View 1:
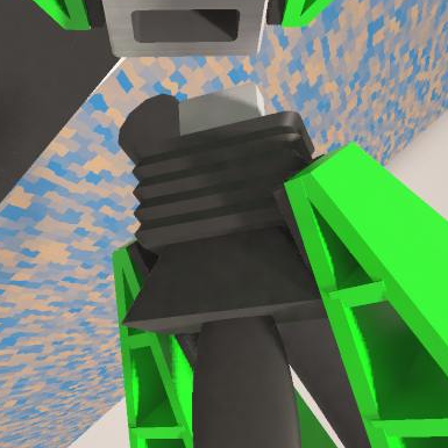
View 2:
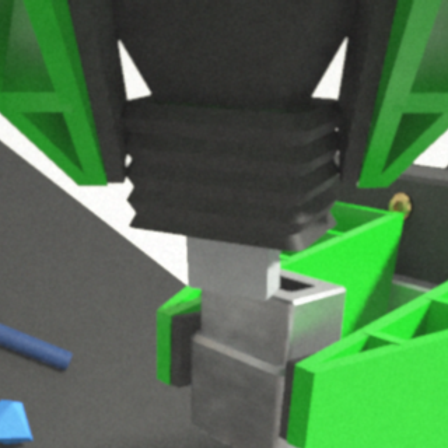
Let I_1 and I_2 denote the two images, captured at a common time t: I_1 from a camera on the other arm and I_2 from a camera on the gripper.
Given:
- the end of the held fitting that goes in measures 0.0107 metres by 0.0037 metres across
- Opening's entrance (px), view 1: (185, 26)
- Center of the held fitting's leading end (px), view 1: (220, 98)
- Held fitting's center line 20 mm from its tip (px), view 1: (230, 241)
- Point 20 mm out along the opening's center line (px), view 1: (187, 185)
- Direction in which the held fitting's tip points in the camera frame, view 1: [-0.05, -0.98, 0.21]
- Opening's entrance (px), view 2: (271, 279)
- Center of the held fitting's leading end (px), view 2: (232, 289)
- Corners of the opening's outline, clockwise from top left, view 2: (227, 273), (254, 267), (317, 286), (291, 292)
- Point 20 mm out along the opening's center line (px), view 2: (280, 113)
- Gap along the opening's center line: 1.6 mm
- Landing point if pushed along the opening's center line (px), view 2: (232, 302)
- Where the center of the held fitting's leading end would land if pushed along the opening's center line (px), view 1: (220, 87)
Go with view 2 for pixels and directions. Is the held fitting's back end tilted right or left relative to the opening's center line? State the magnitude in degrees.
1.3° left
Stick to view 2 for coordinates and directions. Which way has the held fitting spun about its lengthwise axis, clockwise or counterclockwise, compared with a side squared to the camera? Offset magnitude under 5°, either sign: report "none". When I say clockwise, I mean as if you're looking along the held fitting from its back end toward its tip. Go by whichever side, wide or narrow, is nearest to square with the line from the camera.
Clockwise
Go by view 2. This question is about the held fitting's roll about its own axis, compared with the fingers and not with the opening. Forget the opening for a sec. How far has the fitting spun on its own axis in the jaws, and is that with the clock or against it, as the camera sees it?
25.6 degrees with the clock
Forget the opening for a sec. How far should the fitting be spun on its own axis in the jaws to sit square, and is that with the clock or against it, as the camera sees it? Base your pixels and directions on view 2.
25.6 degrees against the clock
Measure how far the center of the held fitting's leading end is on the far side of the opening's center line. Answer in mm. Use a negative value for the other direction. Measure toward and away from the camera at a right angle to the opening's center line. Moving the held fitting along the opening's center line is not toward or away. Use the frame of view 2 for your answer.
-11.3
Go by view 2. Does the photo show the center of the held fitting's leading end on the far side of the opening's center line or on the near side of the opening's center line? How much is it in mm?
11.3 mm to the near side
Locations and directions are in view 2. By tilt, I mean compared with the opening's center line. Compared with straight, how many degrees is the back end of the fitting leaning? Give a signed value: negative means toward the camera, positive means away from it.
-4.5°
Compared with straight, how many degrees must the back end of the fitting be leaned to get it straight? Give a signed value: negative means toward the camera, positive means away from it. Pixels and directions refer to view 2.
+4.5°
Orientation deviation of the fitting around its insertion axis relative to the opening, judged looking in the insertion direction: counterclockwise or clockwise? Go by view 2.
counterclockwise
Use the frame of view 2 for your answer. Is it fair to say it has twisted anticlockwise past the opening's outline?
Yes
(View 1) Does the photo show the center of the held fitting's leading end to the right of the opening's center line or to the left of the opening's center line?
Right
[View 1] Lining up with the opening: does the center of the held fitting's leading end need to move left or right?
Left
